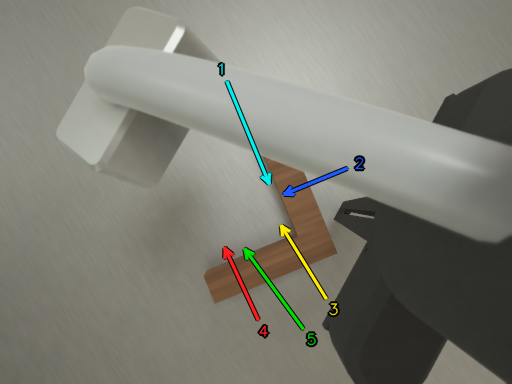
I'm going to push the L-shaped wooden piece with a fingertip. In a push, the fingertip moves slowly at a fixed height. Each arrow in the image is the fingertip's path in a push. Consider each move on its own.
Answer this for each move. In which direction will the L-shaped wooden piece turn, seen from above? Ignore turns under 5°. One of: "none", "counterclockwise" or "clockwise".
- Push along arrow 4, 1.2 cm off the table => clockwise
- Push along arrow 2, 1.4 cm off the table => counterclockwise
